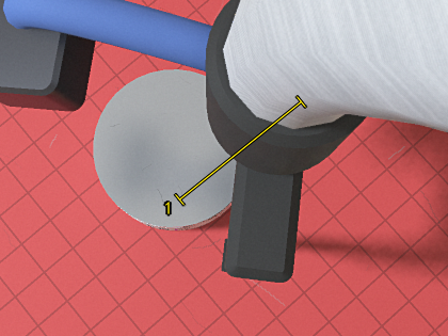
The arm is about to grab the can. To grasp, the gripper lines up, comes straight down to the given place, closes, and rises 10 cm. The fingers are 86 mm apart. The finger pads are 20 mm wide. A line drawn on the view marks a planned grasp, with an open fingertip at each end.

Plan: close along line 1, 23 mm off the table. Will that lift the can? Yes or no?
No
